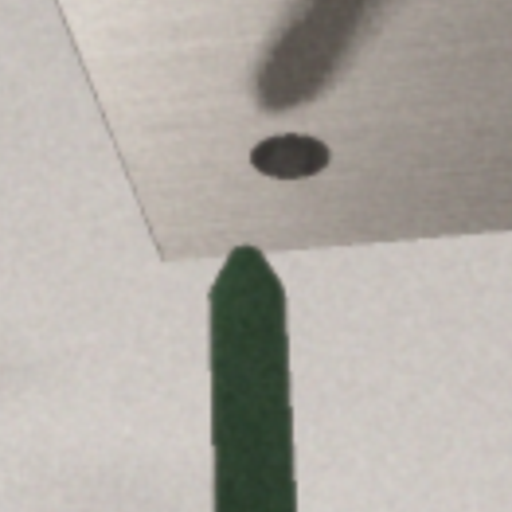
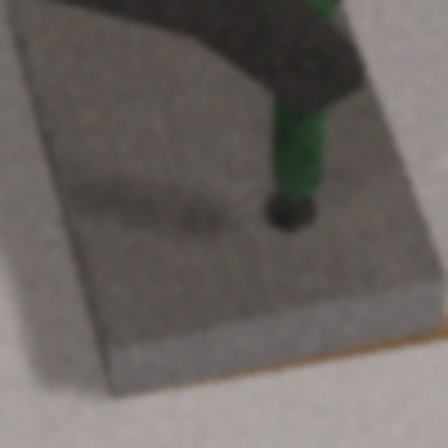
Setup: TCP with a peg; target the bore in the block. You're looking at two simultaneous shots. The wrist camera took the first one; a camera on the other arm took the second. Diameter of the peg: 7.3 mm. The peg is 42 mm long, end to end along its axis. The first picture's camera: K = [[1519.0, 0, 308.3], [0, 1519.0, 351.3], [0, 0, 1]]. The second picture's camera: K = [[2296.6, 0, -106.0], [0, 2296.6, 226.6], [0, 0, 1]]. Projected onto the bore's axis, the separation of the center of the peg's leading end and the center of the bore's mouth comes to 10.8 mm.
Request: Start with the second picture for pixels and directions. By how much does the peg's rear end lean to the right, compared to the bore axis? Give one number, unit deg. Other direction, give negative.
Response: 0

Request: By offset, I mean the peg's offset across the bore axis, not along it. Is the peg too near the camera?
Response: Yes

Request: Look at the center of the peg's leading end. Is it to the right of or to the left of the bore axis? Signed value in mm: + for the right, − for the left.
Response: 1

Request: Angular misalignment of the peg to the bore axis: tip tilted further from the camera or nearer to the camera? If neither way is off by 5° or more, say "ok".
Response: ok
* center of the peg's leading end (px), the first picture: x=245, y=253
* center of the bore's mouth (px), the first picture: x=290, y=157
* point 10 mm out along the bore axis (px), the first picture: x=293, y=244
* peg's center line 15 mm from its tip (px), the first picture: x=251, y=395
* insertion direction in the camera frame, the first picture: [-0.03, -0.89, 0.45]
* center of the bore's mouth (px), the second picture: x=289, y=209
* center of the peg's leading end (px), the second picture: x=296, y=193
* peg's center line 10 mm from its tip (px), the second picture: x=298, y=150
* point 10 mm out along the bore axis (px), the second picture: x=291, y=169
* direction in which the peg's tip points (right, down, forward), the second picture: [0.12, 0.57, 0.81]
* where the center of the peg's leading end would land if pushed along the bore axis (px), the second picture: x=294, y=235
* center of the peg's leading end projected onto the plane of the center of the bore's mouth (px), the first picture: x=243, y=158
